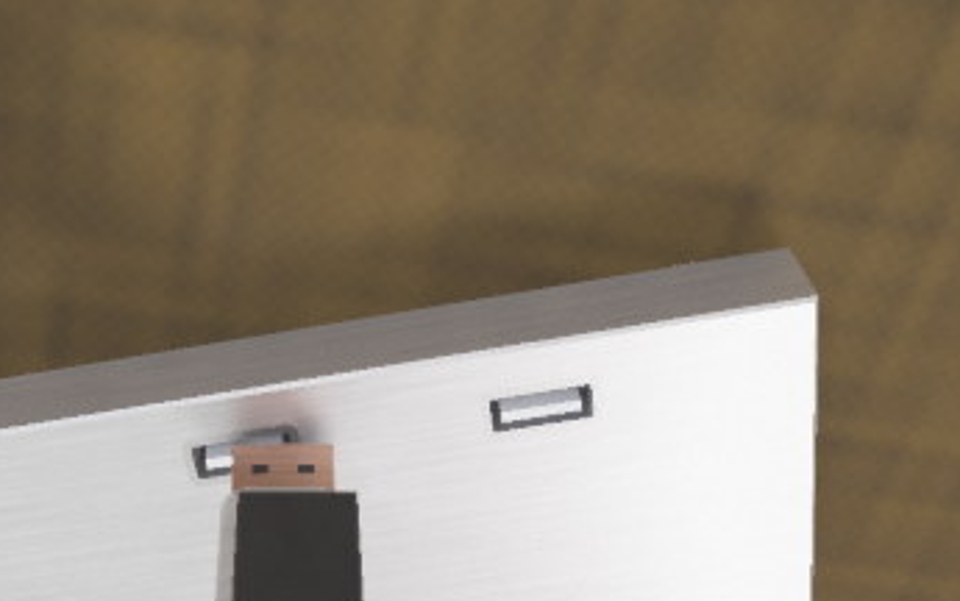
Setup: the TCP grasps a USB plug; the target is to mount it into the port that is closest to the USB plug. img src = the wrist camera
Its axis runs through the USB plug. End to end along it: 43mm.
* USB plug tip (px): [283, 459]
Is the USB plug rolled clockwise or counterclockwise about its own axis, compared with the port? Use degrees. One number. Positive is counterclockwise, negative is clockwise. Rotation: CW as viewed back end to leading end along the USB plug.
-10
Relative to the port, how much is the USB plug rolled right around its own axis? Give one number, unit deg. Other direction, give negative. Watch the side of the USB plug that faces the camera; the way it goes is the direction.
10
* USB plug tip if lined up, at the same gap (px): [242, 467]
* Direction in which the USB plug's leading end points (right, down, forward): [-0.01, -0.59, 0.81]
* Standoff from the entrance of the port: 2.6 mm
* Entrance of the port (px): [243, 455]
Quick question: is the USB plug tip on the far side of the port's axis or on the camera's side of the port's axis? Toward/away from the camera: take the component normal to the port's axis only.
Camera's side
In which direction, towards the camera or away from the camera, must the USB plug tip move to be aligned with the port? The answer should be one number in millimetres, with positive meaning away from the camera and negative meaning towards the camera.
1.3
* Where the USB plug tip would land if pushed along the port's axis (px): [283, 447]
